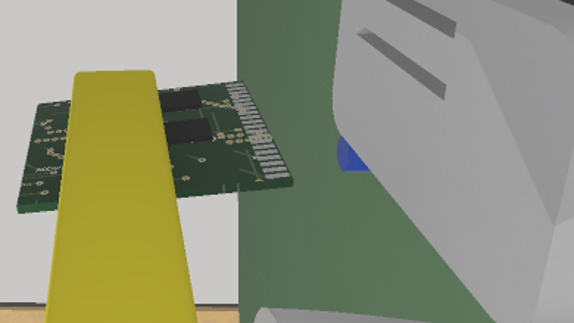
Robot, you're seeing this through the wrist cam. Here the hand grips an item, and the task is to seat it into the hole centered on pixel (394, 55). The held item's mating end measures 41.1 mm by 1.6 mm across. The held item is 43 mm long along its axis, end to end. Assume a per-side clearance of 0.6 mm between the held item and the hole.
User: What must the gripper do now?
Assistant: Swing the item's rear end 6° up in the image and 3° toward the camera, pivoting on its leading end. Roll it 2° counterclockwise, as seen from its rear end. Move the item 0.0129 m up in the image and 0.0101 m away from the camera. Then guide it straight in.
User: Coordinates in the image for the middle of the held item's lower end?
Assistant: (265,125)
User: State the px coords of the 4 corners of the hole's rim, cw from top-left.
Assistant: (357,21), (446,84), (443,100), (355,33)
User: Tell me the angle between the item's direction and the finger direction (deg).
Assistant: 90
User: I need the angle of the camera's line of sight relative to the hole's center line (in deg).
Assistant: 68
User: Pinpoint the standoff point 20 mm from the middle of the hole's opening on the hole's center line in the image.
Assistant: (289,56)
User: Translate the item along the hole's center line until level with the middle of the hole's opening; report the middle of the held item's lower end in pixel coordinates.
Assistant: (418,124)
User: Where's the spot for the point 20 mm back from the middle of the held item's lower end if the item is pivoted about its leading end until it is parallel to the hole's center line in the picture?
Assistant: (154,126)
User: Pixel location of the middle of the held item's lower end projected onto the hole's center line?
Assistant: (252,57)
